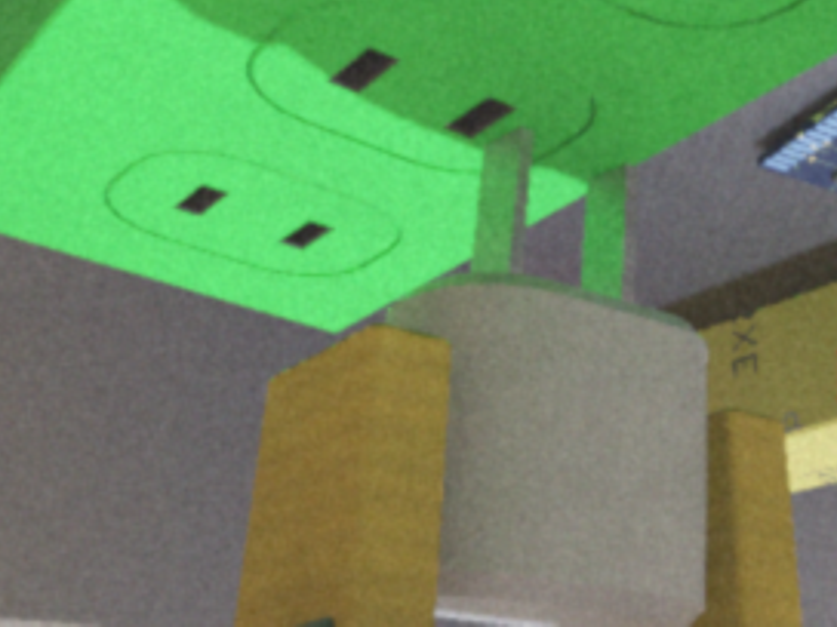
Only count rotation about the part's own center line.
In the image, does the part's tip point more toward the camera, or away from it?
away
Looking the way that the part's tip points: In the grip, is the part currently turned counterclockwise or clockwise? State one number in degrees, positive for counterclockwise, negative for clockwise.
0
